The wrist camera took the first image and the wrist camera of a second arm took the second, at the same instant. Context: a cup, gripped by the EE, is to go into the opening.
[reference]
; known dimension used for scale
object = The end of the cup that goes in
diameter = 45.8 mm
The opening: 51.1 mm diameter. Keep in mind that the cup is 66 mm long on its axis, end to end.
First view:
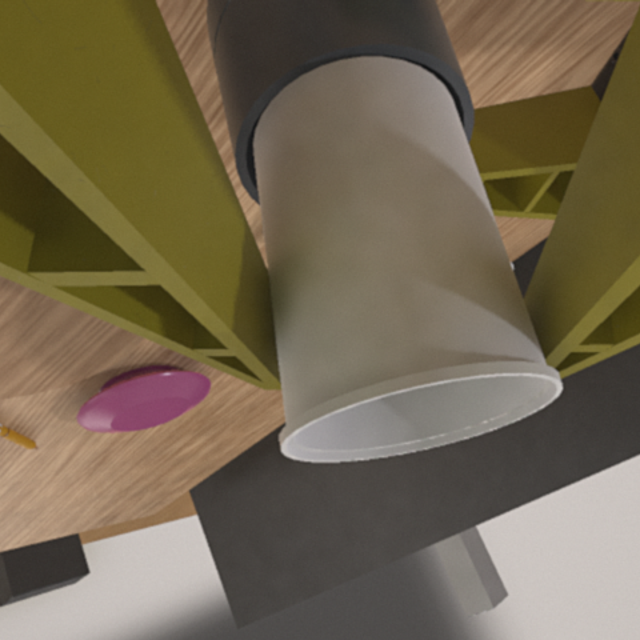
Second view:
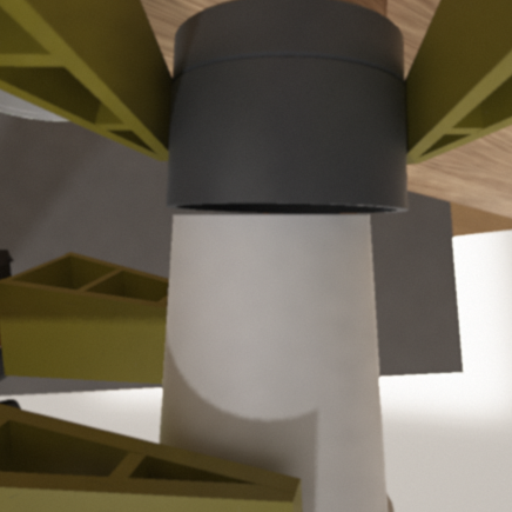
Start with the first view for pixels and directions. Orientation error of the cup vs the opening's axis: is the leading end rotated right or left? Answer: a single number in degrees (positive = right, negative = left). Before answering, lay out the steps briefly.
Leading end at (357, 146)
50 mm back along its center line: (404, 350)
If it were straight, that would be at (415, 347)
The difference has a component of 10.8 px left
At about 5.0 px/mm, that's 10.8 / 5.0 = 2.2 mm
Its tail end leans asin(2.2 / 50) = 3° that way, so its leading end points right
=> +3
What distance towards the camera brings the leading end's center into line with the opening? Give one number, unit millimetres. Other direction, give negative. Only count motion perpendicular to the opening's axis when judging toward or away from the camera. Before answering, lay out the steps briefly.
The first view: leading end at (357, 146), opening at (358, 154)
The second view: leading end at (271, 214), opening at (286, 209)
Let g be the gap along the axis, d the offset away from the first view's camera, and s the offset to the right in the first view
s ≈ 0.3 mm
In the first view it looks -1.5 mm out along the axis: 0.77 g + 0.64 d = -1.5
In the second view it looks -3.5 mm across the axis (right is positive): 0.92 d - 0.4 s = -3.5
Solving: g = 1.1 mm, d = -3.7 mm
=> -3.7
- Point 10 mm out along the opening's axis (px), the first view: (368, 189)
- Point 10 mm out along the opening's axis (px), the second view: (285, 252)
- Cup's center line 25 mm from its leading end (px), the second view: (271, 322)
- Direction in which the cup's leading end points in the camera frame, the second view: [0.00, -0.99, 0.11]
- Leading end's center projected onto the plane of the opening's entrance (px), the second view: (271, 209)
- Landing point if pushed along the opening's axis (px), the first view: (356, 142)
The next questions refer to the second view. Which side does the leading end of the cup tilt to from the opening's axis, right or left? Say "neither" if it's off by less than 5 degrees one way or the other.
neither
